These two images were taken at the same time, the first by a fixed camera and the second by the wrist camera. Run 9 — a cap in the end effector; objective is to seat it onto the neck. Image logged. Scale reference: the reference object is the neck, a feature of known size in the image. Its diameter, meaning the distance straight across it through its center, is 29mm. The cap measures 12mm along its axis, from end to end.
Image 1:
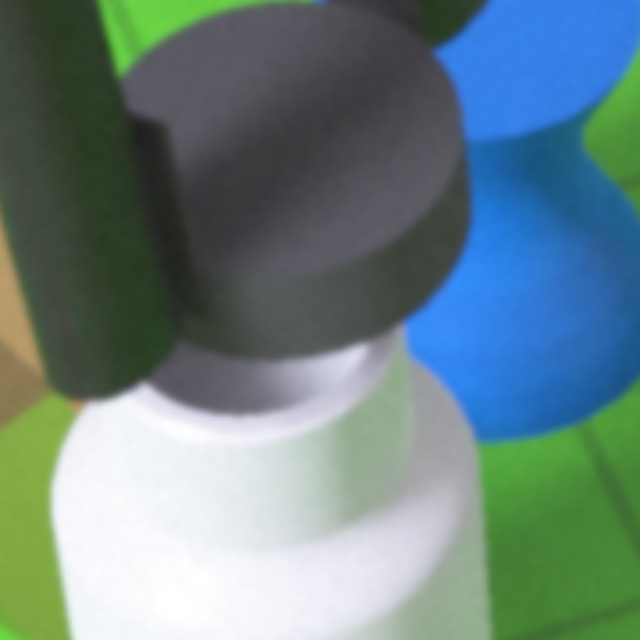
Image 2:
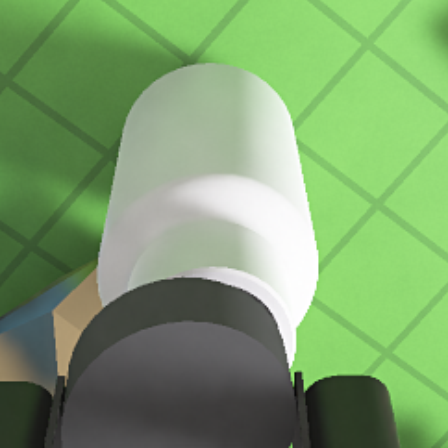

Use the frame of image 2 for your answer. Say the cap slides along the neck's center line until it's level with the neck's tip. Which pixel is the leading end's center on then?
(180, 334)
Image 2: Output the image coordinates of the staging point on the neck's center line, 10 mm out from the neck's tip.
(209, 385)
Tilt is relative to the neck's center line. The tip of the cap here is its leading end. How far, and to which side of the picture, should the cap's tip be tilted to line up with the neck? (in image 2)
3° to the right
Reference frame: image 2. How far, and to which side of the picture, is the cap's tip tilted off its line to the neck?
3° to the left
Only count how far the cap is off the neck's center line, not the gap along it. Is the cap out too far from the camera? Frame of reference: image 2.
No
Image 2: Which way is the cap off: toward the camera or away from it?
Toward the camera, 3 mm.
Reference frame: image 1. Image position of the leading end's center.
(291, 221)
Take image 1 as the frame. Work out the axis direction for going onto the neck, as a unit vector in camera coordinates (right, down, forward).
[0.00, 0.73, 0.68]
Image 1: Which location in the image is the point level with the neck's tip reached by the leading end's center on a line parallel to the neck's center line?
(299, 297)
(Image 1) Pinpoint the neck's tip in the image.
(248, 319)
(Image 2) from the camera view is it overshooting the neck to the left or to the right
to the left
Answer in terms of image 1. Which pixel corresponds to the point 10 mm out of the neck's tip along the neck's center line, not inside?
(239, 247)
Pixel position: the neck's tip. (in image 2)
(209, 347)
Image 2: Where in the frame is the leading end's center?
(179, 373)
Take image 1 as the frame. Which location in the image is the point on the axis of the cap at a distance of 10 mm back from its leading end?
(280, 149)
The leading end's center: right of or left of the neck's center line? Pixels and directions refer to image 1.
Right
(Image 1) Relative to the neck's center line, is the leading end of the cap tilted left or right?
Right
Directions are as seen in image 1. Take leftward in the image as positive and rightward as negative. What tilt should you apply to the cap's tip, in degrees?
2°
